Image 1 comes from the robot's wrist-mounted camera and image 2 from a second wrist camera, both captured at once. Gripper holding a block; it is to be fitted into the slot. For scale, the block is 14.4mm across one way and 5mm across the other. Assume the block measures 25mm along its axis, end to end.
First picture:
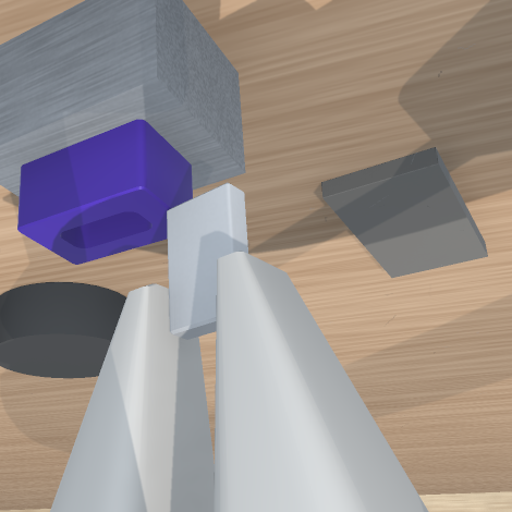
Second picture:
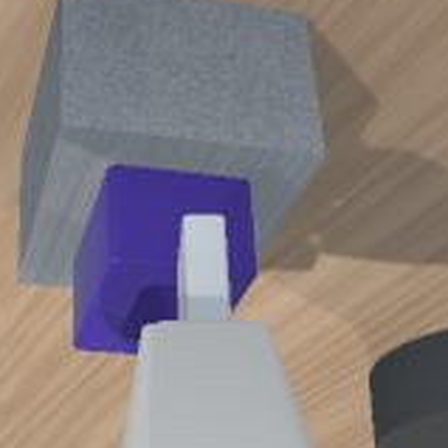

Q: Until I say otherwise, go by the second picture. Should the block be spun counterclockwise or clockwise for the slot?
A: Clockwise

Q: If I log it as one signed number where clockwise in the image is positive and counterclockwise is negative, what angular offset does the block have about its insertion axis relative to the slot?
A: -12°

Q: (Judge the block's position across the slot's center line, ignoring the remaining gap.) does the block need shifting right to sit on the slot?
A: no

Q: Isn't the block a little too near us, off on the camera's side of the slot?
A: Yes

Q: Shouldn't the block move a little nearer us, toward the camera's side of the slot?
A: No

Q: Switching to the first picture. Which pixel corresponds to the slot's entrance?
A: (105, 230)

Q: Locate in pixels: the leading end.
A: (204, 200)

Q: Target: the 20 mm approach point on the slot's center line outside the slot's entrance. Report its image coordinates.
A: (104, 326)

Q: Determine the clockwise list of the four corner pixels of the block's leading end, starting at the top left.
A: (169, 209), (227, 182), (241, 190), (183, 216)

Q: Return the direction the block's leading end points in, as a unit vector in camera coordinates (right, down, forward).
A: [0.01, -0.93, 0.36]

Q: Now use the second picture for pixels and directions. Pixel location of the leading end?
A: (199, 241)

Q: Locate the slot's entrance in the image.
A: (159, 314)

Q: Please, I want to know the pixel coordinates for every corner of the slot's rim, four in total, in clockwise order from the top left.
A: (143, 283), (207, 289), (173, 343), (115, 338)

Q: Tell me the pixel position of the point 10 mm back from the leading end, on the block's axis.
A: (203, 315)

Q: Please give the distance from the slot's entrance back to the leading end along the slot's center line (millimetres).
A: 0.1 mm

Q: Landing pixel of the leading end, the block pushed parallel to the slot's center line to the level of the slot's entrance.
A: (199, 240)

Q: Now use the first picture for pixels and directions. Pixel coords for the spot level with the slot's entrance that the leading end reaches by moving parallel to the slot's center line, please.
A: (204, 199)

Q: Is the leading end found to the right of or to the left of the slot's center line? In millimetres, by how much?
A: right, 18.7 mm

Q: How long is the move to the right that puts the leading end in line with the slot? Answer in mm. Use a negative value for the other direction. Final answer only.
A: -18.7
